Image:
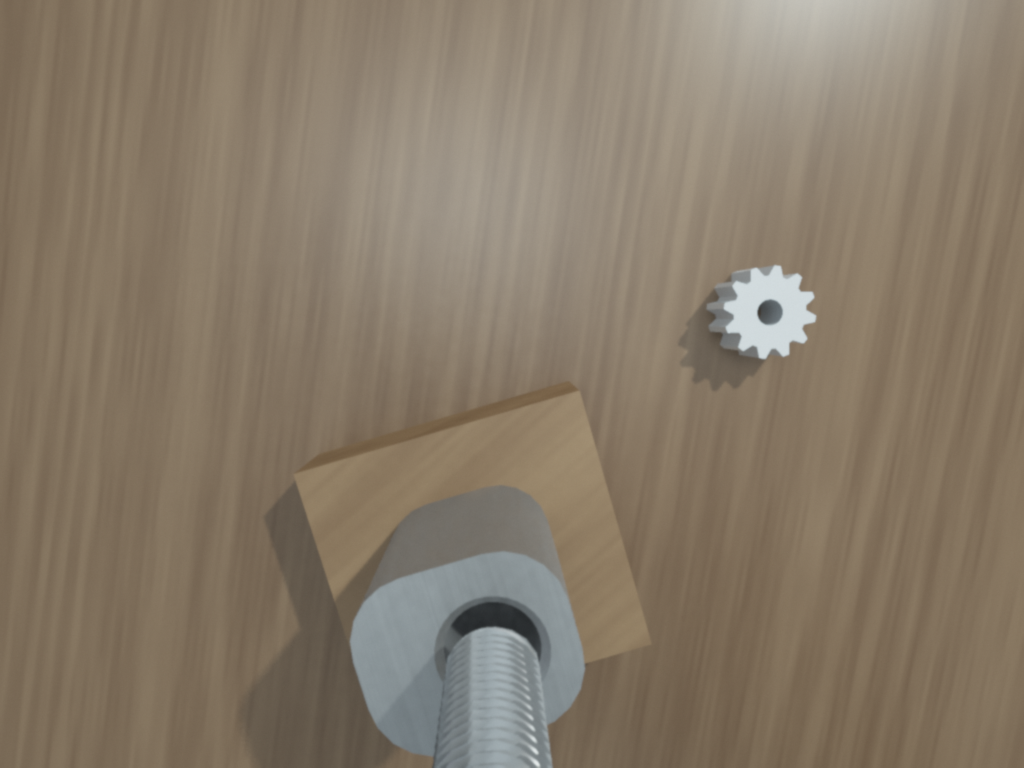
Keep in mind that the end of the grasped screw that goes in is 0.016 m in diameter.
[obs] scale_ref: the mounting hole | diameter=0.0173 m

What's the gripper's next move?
It's lined up and straight, so slide it straight in.
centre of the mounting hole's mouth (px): (492, 653)
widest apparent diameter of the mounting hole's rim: 99 px
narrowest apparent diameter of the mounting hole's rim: 94 px
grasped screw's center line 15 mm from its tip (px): (492, 717)
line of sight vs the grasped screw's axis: 25.4°
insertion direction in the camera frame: [-0.02, -0.09, 1.00]
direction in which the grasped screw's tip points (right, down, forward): [-0.02, -0.09, 1.00]
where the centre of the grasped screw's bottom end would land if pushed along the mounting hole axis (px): (492, 652)
